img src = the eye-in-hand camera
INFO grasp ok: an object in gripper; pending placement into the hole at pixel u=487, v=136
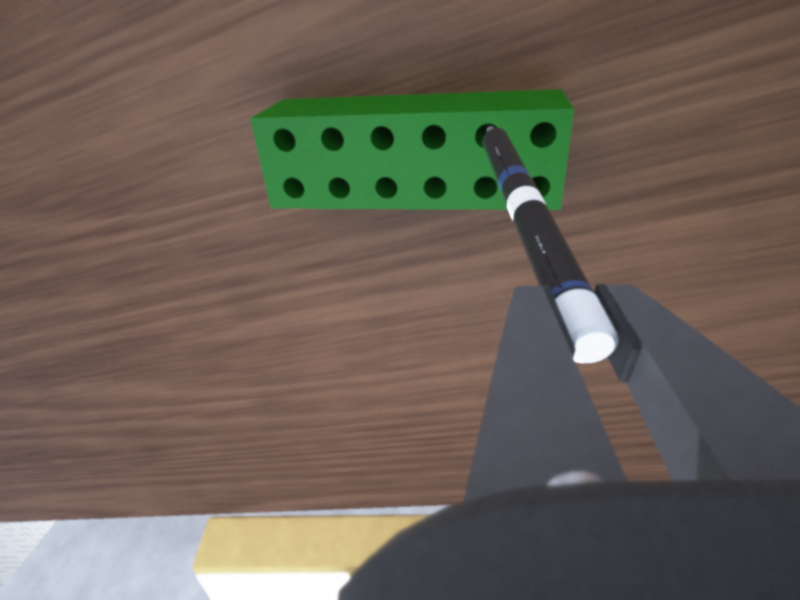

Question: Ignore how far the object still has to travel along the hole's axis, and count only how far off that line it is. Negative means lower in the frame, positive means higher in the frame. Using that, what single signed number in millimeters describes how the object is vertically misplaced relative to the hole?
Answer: +13 mm
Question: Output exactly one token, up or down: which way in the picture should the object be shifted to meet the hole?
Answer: down
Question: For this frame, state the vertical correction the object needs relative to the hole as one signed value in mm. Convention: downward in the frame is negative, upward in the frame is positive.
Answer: -13 mm
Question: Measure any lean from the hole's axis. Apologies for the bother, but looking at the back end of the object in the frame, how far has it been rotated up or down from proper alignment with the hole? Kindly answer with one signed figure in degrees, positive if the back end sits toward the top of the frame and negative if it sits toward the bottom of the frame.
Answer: -3.2°
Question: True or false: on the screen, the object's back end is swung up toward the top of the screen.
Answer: False
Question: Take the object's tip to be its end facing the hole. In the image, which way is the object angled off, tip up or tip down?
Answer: Tip up
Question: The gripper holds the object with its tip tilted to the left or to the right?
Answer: The tip is tilted to the left.
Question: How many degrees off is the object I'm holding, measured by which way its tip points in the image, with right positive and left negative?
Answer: -9.0°
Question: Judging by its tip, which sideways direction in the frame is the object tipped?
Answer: Left
